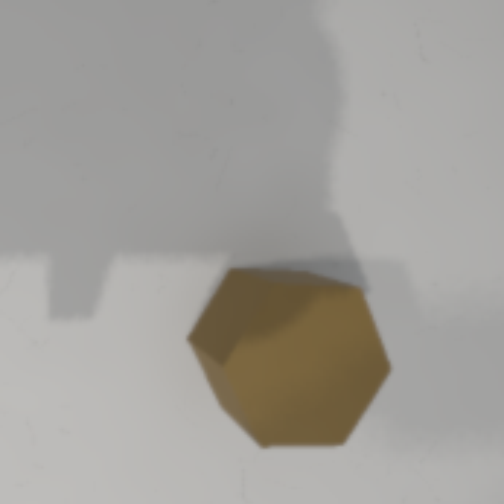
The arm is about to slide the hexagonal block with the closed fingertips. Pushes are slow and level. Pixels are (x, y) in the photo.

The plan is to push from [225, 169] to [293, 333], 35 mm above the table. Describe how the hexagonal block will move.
It slides along with almost no turn.
